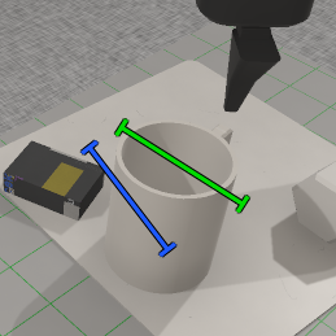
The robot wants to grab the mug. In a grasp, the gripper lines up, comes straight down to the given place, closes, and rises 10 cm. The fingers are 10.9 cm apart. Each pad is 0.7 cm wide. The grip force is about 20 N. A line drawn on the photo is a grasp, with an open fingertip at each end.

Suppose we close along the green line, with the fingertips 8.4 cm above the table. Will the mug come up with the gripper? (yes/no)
yes
